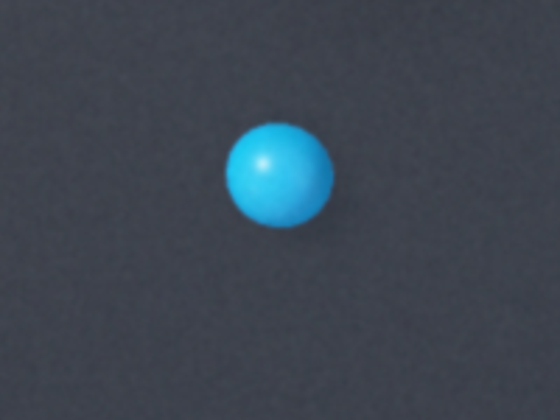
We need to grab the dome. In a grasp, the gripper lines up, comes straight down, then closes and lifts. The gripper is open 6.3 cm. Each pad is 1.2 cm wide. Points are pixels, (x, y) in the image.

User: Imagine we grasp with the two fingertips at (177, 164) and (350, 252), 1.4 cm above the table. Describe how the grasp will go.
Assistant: It slips out of the fingers as they lift.
